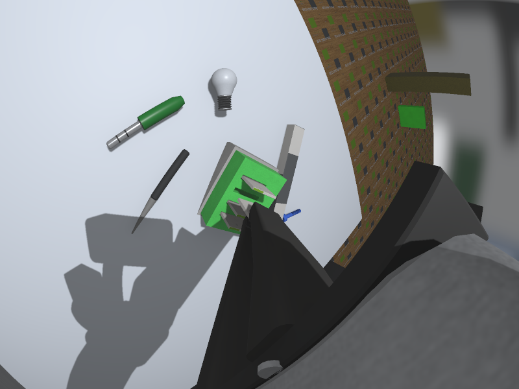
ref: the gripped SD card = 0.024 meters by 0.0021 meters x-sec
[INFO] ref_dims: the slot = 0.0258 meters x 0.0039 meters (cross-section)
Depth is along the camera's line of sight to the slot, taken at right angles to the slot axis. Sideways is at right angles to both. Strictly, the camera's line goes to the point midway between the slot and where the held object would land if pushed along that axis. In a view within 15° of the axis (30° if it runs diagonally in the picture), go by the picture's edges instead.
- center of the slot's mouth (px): (246, 194)
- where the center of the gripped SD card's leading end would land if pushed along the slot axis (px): (240, 191)
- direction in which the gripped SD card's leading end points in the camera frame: [-0.41, -0.52, 0.75]
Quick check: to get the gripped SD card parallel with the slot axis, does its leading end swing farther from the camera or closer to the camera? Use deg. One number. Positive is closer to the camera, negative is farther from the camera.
-1
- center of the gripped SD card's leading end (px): (250, 203)
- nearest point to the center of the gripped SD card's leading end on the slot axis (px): (256, 206)
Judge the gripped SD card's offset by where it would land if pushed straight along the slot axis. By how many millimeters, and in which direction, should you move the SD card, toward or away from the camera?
6 mm away from the camera
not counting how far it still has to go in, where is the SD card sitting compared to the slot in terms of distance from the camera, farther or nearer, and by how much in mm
nearer, 6 mm
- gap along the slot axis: 19 mm
